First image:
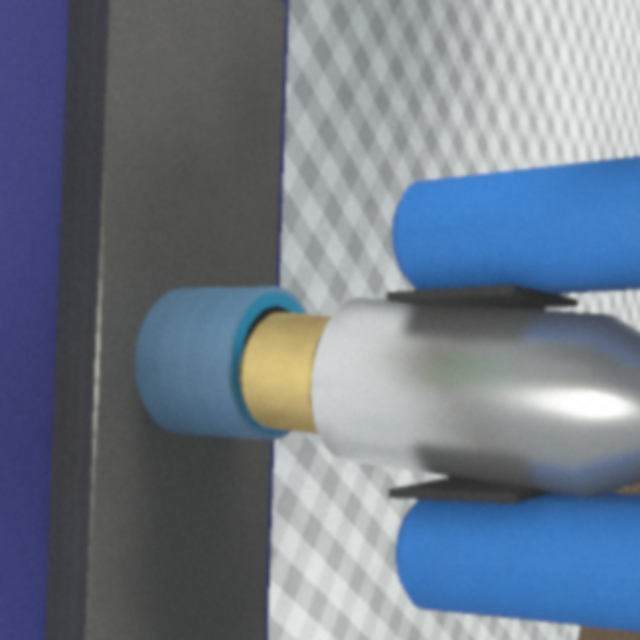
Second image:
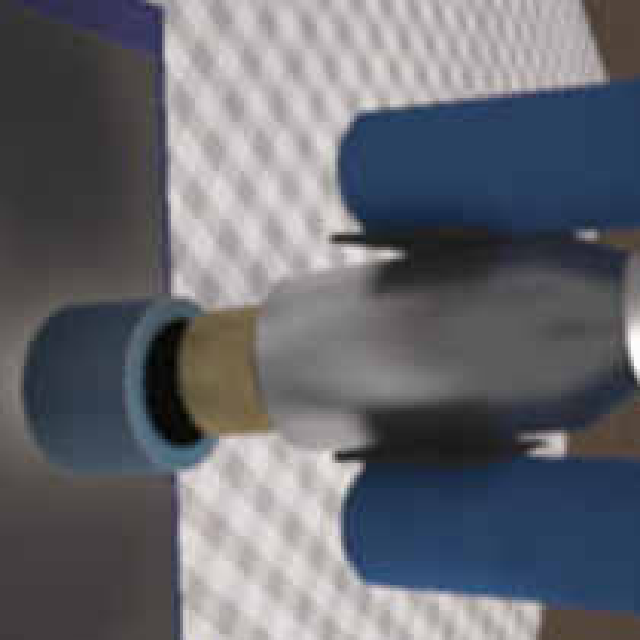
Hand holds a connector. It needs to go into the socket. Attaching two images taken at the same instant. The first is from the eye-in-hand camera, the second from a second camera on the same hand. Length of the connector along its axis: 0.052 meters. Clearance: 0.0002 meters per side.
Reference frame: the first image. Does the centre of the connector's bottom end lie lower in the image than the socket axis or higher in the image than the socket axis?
lower
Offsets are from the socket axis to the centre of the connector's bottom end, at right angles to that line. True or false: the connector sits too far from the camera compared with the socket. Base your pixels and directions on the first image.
False
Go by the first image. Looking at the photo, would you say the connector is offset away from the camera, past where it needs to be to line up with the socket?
No
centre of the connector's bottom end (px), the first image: (263, 368)
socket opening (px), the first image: (275, 363)
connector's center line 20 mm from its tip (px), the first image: (399, 383)
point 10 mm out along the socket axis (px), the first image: (340, 364)
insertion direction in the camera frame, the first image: [-0.89, -0.02, 0.46]
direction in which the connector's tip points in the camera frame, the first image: [-0.89, -0.08, 0.45]
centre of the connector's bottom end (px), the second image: (203, 375)
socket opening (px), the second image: (182, 383)
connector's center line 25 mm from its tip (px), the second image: (392, 352)
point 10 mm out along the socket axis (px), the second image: (255, 380)
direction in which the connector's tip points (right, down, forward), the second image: [-0.88, 0.13, 0.46]
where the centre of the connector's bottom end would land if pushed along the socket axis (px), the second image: (199, 375)
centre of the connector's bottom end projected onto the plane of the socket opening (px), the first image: (260, 368)
